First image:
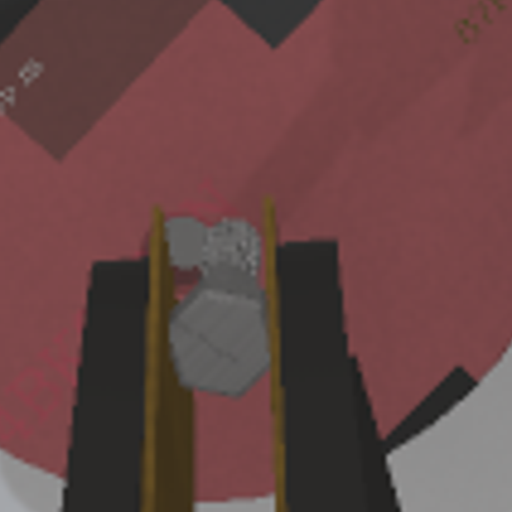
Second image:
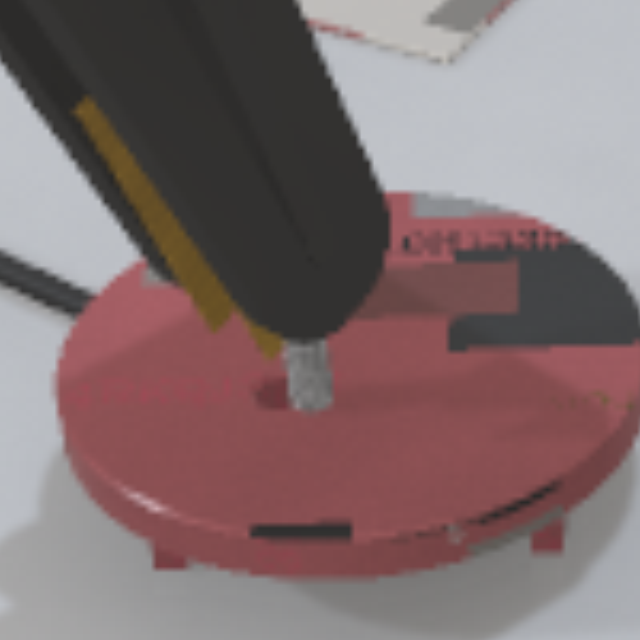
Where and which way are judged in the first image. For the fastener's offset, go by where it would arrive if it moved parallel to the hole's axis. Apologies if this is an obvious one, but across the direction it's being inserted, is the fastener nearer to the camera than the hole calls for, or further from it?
nearer

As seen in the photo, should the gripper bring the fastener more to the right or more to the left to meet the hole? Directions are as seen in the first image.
It should bring it more to the left.

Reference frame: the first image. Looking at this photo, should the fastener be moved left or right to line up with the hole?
It should be moved left.

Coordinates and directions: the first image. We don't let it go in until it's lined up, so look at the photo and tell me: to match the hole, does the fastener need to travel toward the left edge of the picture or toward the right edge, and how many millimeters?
Toward the left edge, 3.4 mm
